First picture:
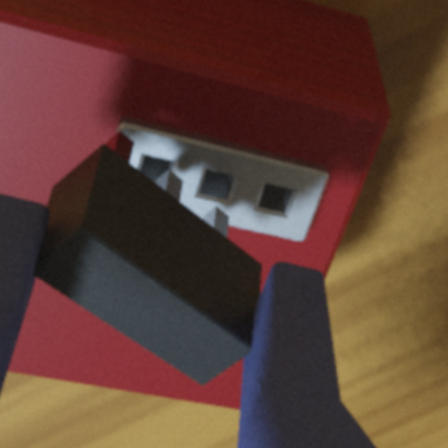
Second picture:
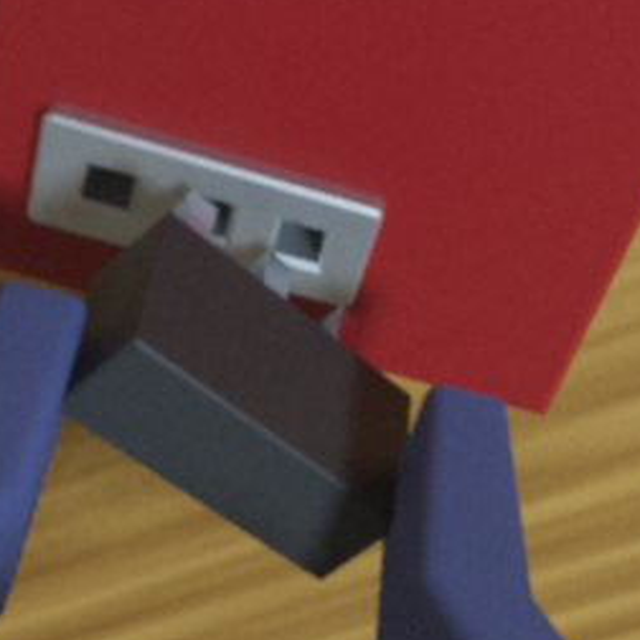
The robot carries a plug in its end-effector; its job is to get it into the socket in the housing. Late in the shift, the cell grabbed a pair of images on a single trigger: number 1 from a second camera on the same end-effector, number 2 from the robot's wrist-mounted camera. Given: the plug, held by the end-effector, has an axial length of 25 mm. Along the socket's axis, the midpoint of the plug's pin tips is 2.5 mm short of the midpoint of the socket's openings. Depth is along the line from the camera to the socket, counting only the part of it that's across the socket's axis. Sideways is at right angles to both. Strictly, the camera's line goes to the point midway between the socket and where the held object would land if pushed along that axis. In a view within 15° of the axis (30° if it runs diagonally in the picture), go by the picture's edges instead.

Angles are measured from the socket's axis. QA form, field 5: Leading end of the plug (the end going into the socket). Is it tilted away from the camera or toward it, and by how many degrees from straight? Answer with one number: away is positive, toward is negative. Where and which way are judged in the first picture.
-5°
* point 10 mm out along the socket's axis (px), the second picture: (179, 298)
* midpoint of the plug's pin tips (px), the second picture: (271, 266)
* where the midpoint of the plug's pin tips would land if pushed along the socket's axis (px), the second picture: (276, 247)
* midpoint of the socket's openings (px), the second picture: (204, 218)
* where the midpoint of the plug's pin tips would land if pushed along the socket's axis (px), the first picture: (171, 169)
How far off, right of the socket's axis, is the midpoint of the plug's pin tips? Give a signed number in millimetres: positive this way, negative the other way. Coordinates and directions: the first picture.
-5.9
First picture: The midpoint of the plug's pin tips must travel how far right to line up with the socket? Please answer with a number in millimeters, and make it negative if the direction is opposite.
5.9
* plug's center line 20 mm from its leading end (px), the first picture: (151, 284)
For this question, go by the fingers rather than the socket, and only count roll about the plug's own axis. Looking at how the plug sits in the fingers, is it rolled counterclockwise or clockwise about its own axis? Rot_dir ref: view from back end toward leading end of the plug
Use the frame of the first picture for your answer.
clockwise
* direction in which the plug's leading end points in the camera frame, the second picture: [-0.08, -0.64, 0.76]
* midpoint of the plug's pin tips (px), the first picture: (170, 180)
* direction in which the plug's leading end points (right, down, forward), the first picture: [-0.08, -0.64, 0.76]
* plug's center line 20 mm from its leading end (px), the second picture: (242, 427)
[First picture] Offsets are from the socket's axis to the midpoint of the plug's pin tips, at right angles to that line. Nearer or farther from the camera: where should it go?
farther
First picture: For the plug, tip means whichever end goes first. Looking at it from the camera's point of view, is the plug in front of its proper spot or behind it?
front
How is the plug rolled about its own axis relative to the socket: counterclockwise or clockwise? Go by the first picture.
clockwise
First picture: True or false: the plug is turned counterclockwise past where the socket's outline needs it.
False
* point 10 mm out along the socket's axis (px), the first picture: (215, 229)
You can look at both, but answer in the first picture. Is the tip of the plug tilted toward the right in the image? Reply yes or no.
yes
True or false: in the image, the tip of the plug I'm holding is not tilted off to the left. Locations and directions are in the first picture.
True
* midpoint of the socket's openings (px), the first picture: (216, 186)
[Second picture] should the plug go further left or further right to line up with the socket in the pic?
further left
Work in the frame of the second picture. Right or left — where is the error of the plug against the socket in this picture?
Right
